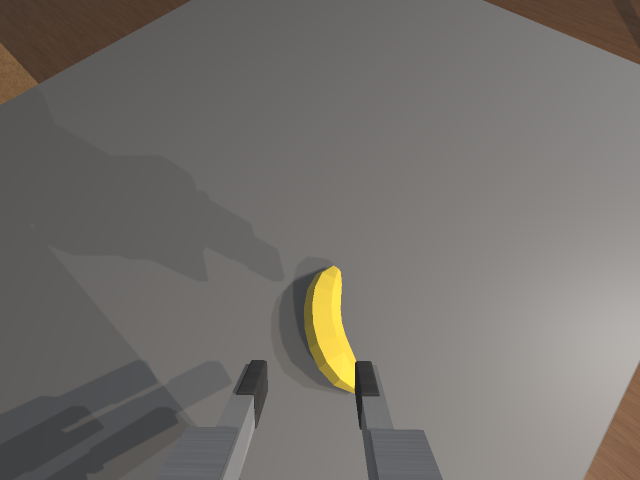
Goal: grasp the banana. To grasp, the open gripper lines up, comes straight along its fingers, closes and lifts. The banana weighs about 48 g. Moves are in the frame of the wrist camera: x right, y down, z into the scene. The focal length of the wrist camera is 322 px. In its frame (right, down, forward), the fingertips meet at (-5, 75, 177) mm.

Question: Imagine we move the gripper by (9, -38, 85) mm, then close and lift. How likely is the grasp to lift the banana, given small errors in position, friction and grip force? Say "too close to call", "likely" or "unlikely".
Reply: too close to call
